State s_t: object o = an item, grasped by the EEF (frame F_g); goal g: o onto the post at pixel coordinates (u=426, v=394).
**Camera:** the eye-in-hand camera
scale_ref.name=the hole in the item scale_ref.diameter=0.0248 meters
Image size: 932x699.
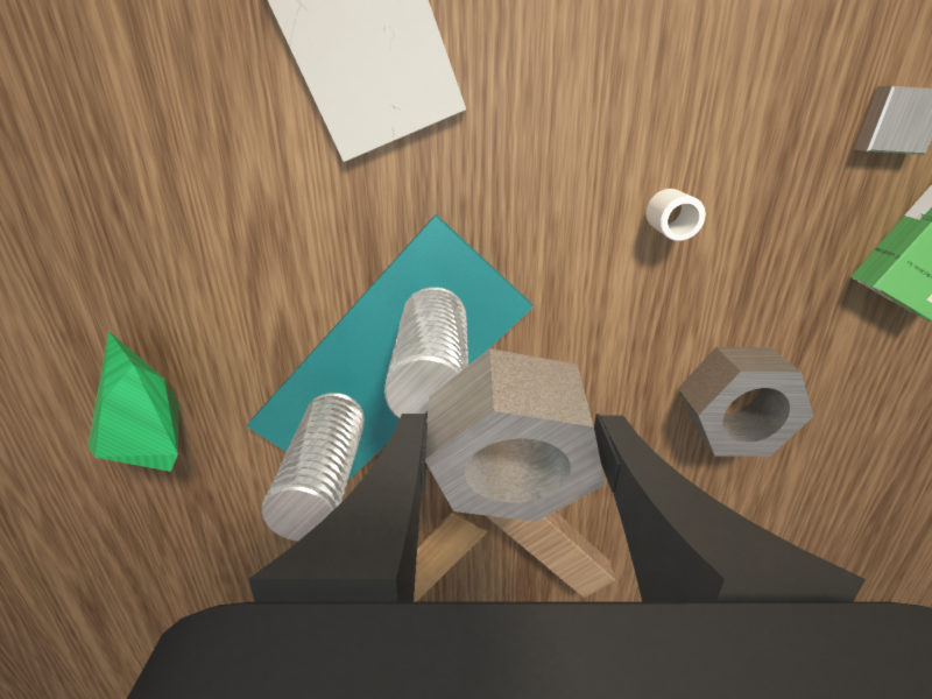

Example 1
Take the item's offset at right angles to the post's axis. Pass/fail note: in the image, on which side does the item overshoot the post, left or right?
Right
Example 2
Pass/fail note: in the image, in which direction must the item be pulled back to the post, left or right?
Left
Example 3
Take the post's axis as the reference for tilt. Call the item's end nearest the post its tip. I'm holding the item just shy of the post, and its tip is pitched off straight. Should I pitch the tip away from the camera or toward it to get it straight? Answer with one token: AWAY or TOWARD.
AWAY
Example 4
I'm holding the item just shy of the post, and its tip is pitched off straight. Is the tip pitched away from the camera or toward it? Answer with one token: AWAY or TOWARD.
TOWARD
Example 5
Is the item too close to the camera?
No.
